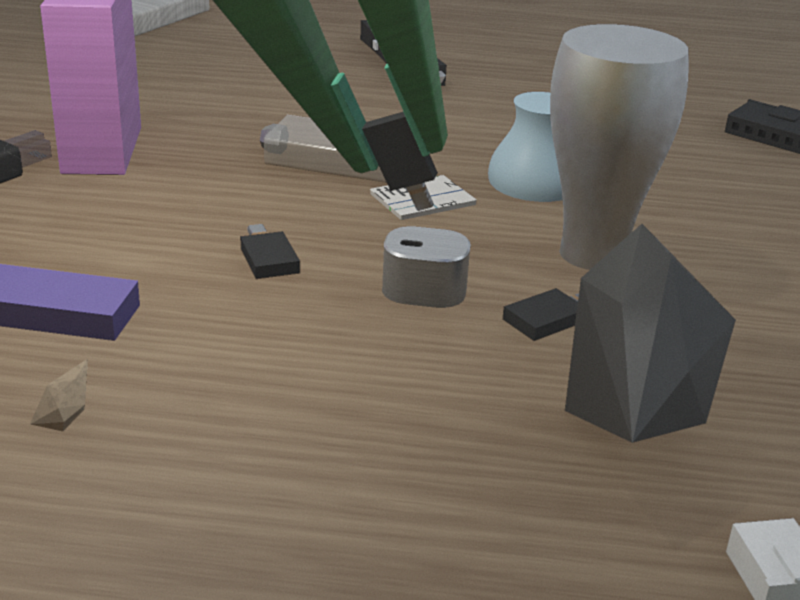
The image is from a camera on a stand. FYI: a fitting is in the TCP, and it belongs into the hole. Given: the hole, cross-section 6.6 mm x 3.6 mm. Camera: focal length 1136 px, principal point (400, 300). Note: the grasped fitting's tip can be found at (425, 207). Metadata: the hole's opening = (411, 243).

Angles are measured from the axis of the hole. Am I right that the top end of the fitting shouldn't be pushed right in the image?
No

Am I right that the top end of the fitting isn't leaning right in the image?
Yes

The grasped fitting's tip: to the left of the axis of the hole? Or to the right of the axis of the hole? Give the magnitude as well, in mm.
4 mm right

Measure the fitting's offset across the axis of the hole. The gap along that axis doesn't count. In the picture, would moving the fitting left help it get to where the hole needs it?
Yes

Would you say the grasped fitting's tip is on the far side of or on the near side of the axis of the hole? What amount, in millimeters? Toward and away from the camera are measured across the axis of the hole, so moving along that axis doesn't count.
0 mm

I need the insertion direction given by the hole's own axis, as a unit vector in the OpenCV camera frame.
[-0.04, 0.86, 0.51]

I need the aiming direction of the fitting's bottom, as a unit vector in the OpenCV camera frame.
[0.38, 0.80, 0.46]

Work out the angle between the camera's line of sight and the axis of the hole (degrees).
62

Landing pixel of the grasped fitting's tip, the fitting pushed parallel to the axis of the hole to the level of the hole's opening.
(423, 244)
